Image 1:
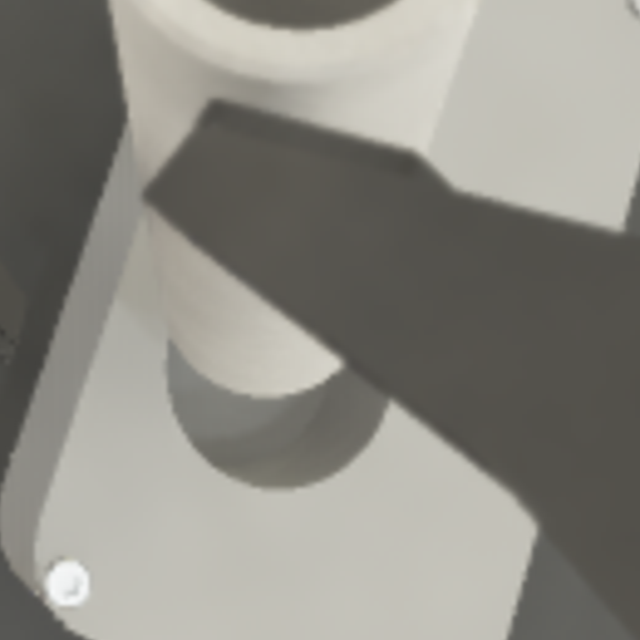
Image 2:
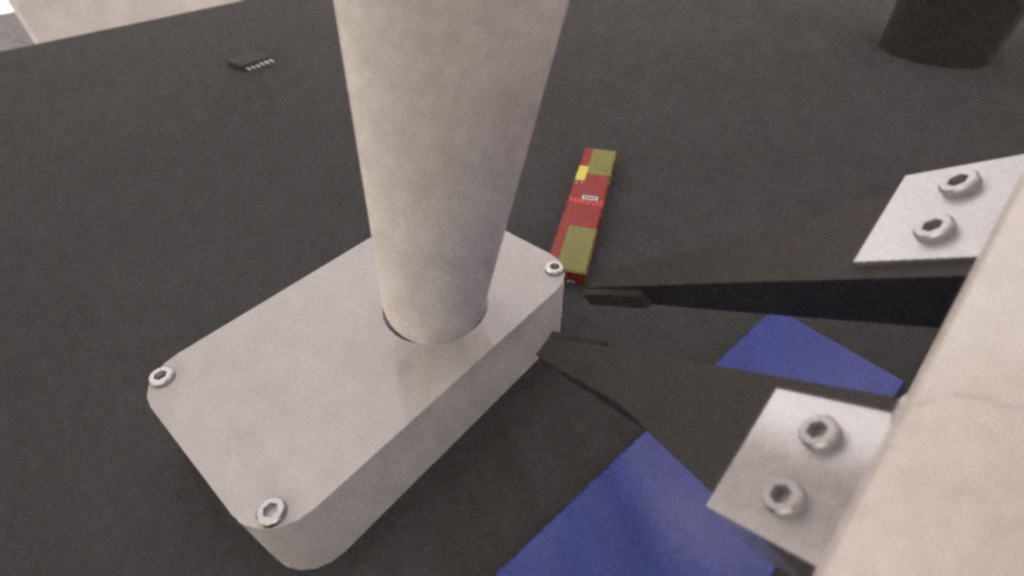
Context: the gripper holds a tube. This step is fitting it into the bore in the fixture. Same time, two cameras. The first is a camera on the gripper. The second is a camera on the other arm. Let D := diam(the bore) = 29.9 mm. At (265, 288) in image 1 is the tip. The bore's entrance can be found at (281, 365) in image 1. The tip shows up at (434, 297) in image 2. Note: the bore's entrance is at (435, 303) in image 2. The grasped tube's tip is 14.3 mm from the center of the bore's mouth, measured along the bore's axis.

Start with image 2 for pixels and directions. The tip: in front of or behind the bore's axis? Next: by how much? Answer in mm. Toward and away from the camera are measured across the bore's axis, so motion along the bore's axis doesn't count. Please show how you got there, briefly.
Image 2: tip at (434, 297), bore at (435, 303)
Image 1: tip at (265, 288), bore at (281, 365)
Let g be the gap along the axis, d the offset away from image 2's camera, and s the offset to the right in image 2
s ≈ -0.2 mm
In image 2 it looks 1.5 mm out along the axis: 0.71 g + 0.71 d = 1.5
In image 1 it looks -8.0 mm across the axis (down is positive): 0.65 d + 0.76 s = -8.0
Solving: g = 14.2 mm, d = -12.1 mm
Answer: 12.1 mm in front
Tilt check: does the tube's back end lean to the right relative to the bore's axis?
Yes
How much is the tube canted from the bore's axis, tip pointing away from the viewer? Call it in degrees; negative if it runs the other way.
21
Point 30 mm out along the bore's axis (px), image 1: (367, 389)
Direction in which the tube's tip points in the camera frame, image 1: [0.06, 0.39, 0.92]
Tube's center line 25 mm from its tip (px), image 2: (437, 244)
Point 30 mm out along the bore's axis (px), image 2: (420, 216)
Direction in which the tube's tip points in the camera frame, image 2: [-0.16, 0.44, 0.88]
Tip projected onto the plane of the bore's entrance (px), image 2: (440, 335)
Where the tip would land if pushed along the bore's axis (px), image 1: (229, 282)
